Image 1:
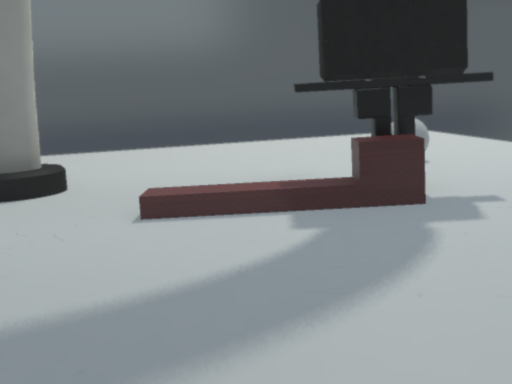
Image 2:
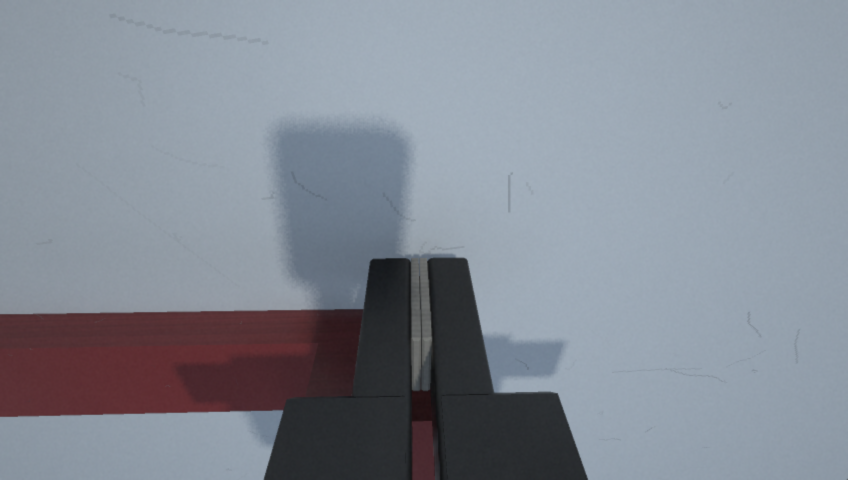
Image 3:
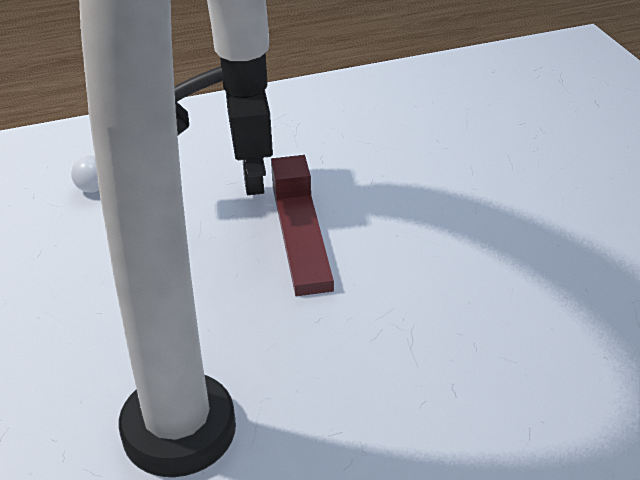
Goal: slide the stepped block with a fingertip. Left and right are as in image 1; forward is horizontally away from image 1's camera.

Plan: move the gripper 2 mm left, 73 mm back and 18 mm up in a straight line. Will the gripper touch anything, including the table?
Yes.
